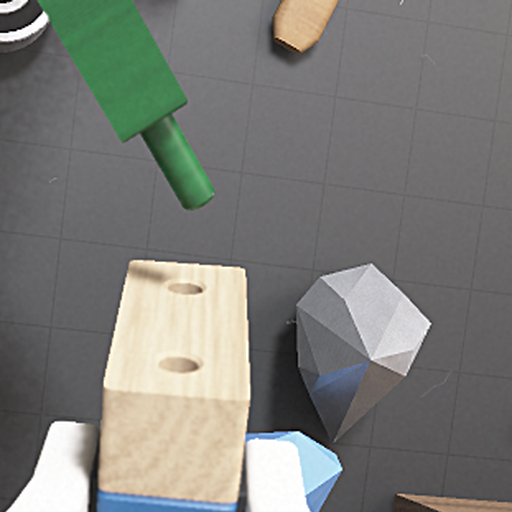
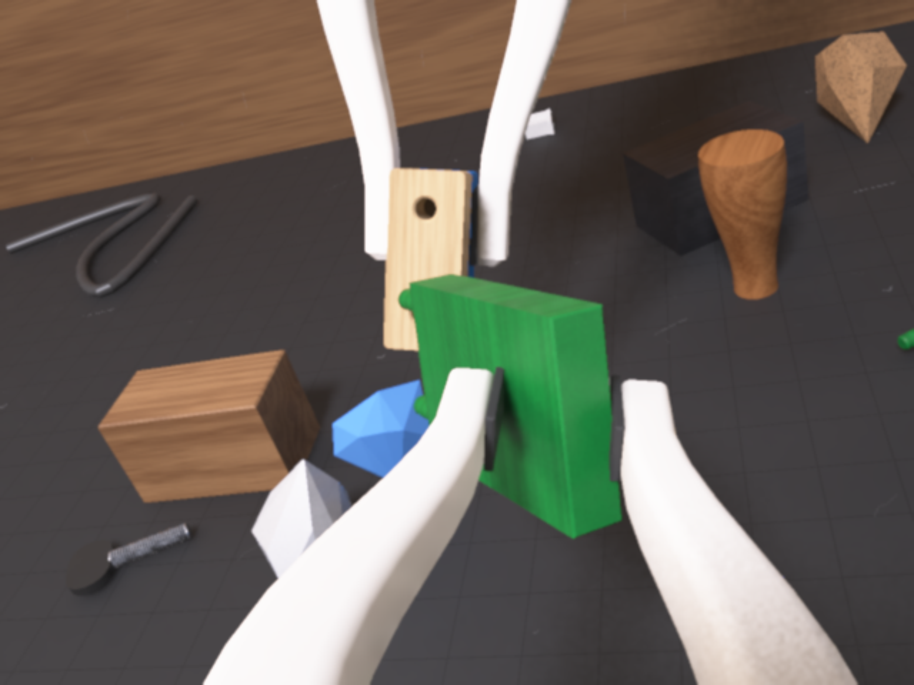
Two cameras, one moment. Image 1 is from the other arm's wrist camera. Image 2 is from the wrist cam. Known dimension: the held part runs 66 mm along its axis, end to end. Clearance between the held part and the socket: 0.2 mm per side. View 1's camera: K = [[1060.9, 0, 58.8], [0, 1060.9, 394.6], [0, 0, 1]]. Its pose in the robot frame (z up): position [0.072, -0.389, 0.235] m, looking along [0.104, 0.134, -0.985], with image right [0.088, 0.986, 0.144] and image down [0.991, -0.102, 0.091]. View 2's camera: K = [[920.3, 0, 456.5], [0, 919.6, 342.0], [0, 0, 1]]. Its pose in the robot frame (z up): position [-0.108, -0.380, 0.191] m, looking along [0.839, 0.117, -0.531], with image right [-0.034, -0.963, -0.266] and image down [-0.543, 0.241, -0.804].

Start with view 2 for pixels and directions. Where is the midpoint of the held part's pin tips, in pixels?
(414,352)
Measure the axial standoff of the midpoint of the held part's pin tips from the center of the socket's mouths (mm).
13.5 mm
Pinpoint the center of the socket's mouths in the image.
(423,261)
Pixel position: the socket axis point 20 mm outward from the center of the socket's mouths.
(408,271)
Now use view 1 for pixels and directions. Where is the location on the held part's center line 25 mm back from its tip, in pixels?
(98,24)
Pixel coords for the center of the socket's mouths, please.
(182,321)
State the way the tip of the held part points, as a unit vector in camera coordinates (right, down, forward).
[0.53, 0.76, 0.38]
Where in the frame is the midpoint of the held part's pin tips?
(188,180)
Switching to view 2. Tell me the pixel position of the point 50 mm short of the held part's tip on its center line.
(533,401)
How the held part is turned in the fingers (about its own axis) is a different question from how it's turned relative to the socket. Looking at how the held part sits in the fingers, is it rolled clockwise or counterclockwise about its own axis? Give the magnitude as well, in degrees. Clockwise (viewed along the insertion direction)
counterclockwise, 11°
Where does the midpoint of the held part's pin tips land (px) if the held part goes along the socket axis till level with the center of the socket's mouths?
(424,341)
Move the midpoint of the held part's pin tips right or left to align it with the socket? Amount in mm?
0.0 mm
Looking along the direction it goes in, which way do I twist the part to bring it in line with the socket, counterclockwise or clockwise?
Twist it 11° clockwise.
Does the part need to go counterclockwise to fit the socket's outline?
No
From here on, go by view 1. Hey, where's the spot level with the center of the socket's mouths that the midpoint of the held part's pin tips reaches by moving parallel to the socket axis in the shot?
(181,268)
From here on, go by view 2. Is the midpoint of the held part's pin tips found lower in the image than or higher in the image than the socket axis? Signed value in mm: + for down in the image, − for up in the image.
18.4
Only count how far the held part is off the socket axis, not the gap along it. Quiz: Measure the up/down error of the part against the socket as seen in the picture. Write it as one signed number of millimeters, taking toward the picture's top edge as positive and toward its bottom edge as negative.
-18.4 mm
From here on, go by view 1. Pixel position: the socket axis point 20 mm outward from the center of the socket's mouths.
(195,175)
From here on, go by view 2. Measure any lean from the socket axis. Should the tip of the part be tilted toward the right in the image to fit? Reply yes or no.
yes
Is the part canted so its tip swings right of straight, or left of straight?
Left
